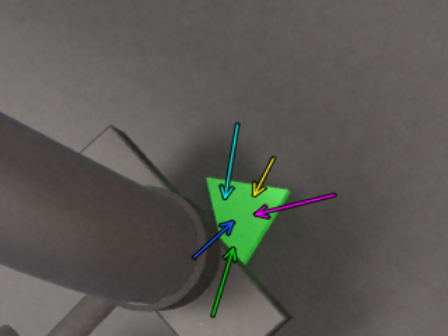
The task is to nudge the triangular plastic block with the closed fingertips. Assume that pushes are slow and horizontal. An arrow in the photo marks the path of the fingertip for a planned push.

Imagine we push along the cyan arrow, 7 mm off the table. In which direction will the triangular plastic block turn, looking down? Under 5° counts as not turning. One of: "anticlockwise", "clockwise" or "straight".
anticlockwise
